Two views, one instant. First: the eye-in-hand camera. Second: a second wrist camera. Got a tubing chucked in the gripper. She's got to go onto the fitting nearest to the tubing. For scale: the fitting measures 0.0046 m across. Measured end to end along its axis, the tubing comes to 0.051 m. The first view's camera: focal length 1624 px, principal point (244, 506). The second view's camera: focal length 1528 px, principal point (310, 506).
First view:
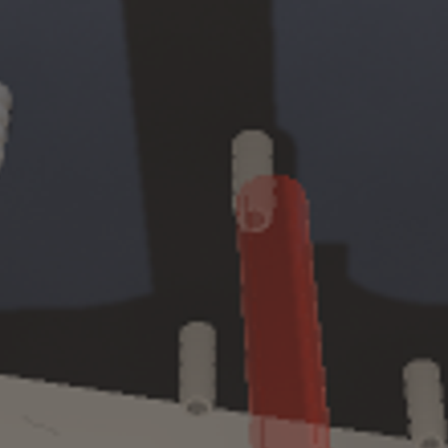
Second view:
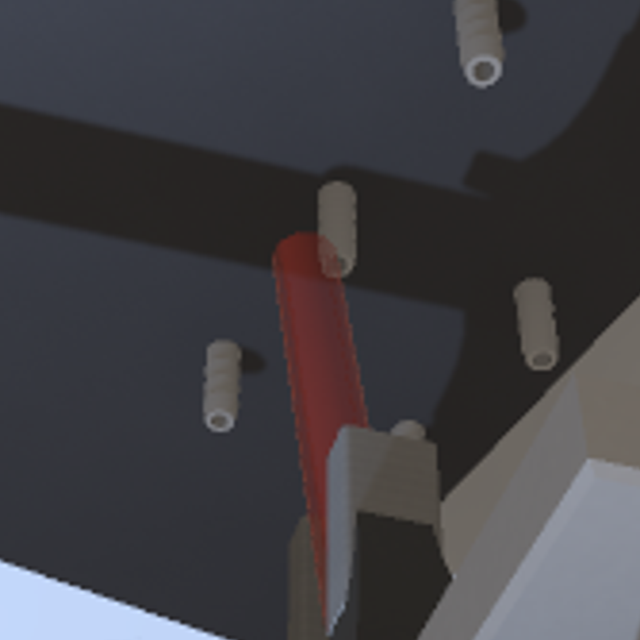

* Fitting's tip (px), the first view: (253, 219)
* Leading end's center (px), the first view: (271, 198)
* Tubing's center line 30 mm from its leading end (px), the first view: (289, 427)
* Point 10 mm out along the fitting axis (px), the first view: (255, 281)
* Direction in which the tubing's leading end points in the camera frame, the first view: [-0.05, -0.81, 0.58]
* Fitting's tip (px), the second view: (337, 264)
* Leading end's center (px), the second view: (304, 256)
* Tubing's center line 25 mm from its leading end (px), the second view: (329, 412)
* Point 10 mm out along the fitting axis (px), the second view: (338, 323)
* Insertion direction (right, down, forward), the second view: [0.00, -0.74, 0.67]
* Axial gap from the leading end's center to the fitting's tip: 2.2 mm
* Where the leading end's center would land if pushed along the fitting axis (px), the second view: (304, 244)
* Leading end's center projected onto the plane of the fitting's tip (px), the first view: (270, 184)

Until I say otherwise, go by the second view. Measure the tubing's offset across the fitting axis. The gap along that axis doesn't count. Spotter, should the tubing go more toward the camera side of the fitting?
No

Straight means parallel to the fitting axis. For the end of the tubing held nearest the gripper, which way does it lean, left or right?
right

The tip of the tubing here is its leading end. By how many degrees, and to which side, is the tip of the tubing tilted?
6° to the left

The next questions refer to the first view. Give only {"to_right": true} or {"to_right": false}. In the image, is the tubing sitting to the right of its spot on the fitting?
{"to_right": true}

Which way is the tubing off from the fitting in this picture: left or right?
right
